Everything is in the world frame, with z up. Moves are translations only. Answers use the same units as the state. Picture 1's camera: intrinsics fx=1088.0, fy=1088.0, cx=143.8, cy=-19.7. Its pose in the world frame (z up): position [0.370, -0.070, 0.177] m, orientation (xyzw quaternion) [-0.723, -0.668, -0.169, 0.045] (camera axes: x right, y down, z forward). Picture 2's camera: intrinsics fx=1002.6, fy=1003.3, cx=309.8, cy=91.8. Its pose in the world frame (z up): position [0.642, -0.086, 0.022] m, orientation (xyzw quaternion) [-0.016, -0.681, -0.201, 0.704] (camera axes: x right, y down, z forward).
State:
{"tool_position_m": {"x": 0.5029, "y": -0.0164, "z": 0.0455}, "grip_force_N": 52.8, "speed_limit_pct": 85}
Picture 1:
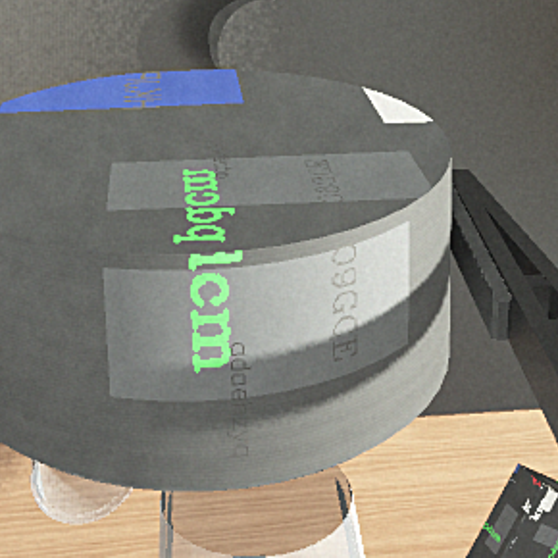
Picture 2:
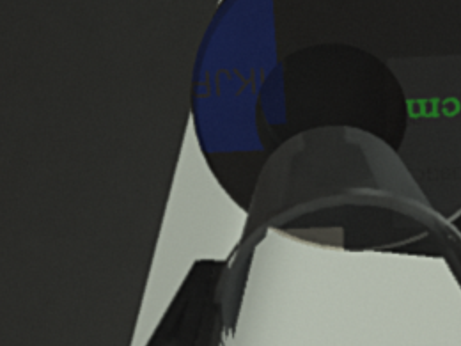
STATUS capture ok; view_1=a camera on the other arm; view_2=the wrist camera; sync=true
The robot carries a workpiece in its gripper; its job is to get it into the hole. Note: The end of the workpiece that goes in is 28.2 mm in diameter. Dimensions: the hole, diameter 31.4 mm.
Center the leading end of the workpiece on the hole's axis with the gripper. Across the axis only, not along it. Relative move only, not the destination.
{"x": 0.0000, "y": -0.0054, "z": -0.0020}
